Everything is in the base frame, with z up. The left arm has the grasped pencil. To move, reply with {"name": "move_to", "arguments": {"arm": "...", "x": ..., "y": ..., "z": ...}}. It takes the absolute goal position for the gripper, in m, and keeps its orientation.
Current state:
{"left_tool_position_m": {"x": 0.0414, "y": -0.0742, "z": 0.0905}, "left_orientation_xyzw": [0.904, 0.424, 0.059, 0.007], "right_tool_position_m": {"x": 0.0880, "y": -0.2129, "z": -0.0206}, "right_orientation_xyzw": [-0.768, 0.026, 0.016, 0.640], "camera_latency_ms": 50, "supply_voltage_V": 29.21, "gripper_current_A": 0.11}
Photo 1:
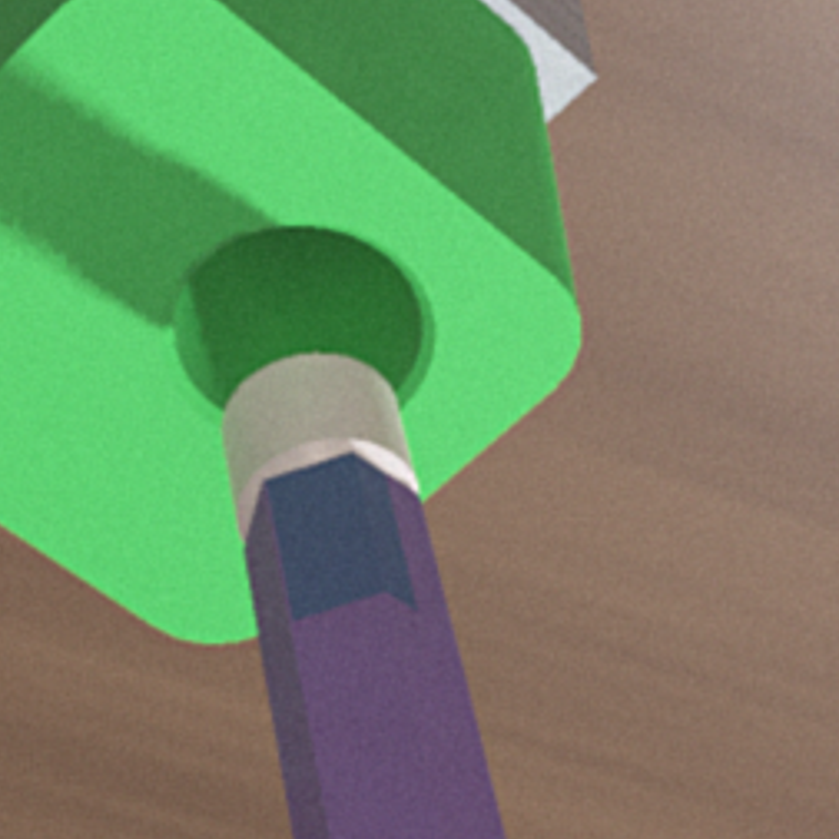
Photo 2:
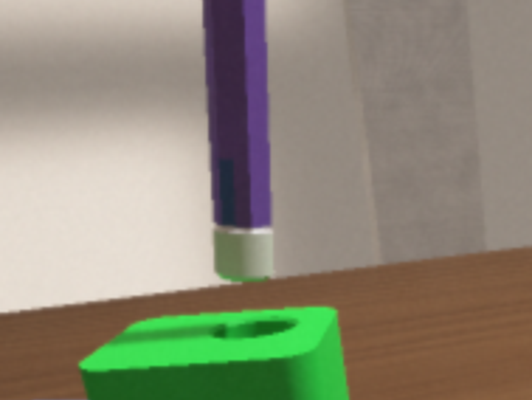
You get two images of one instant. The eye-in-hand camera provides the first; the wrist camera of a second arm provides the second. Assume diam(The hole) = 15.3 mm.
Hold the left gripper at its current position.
{"name": "move_to", "arguments": {"arm": "left", "x": 0.0414, "y": -0.0742, "z": 0.0905}}
